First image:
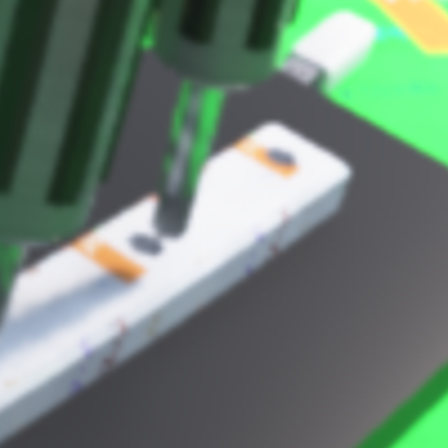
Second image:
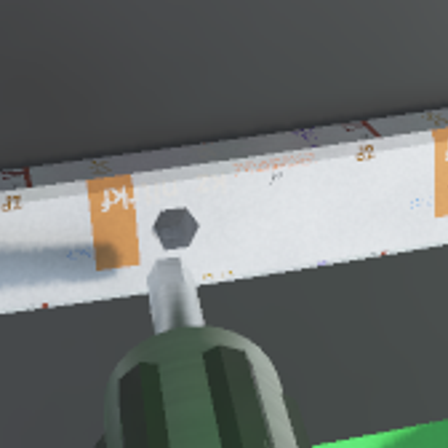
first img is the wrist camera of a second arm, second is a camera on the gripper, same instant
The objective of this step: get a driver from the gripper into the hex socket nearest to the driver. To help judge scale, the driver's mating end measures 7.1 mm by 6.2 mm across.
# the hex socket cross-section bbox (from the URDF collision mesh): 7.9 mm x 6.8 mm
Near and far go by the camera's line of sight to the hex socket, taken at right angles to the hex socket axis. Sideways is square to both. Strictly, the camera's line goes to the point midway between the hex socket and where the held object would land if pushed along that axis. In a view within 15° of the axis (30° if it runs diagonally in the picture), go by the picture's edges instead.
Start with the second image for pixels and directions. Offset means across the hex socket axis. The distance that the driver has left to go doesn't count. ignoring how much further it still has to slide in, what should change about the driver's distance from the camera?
make it closer
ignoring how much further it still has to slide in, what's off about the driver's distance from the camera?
it's too far
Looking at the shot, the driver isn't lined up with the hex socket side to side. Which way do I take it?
Right
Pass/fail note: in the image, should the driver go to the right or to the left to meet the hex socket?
To the right
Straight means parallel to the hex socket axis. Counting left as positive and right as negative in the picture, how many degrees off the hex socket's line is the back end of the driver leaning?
5°
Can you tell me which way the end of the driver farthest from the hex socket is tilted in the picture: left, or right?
Left
